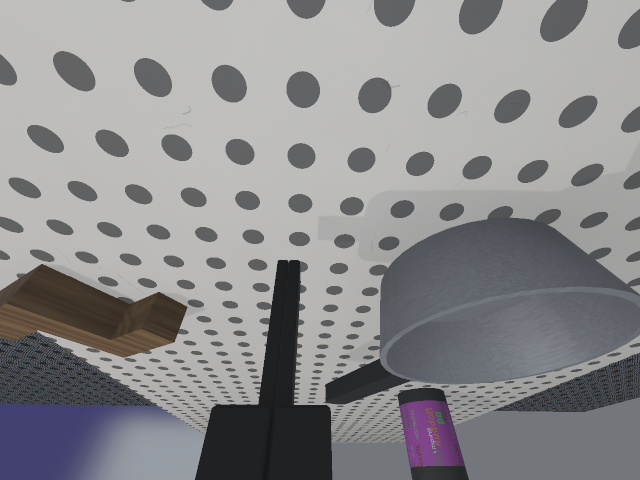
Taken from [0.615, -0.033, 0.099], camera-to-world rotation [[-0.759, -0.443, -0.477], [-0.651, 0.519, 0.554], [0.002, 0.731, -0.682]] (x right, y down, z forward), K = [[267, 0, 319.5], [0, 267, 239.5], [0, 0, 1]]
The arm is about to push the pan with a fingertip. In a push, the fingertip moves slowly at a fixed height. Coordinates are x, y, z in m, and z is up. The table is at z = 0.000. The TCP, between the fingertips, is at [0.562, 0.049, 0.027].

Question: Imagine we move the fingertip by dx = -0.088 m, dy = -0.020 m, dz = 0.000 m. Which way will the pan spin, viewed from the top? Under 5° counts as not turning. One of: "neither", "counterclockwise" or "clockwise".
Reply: neither

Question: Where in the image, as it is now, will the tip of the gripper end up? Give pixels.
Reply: [436, 314]

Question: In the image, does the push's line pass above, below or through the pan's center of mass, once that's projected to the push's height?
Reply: Through it
